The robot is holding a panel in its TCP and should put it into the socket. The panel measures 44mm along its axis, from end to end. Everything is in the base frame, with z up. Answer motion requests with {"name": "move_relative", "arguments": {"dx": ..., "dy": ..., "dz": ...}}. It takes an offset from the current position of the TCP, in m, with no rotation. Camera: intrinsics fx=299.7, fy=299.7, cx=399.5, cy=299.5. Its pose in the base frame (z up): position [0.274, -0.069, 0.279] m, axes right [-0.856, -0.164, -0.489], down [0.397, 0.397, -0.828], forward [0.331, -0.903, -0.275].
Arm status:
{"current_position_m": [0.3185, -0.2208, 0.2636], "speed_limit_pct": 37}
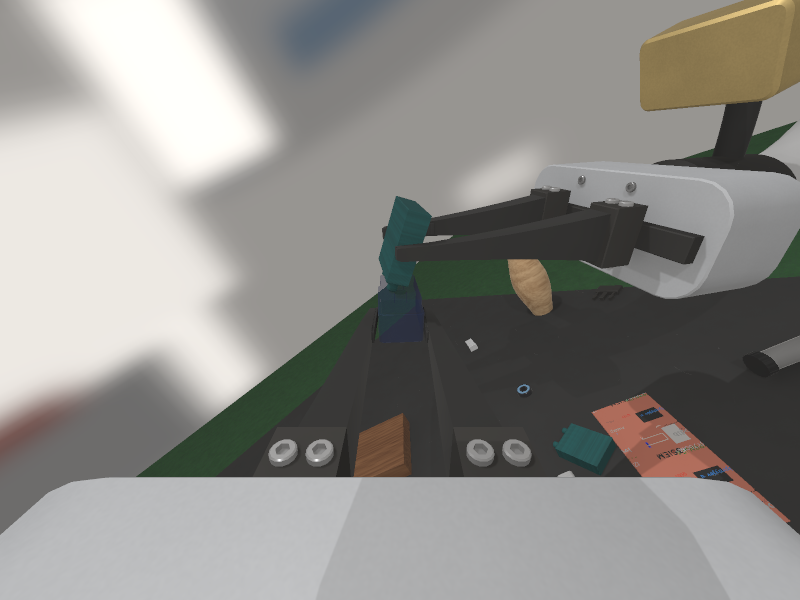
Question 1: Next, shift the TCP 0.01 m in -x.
{"name": "move_relative", "arguments": {"dx": -0.0100, "dy": 0.0000, "dz": 0.0000}}
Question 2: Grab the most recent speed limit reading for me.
37%
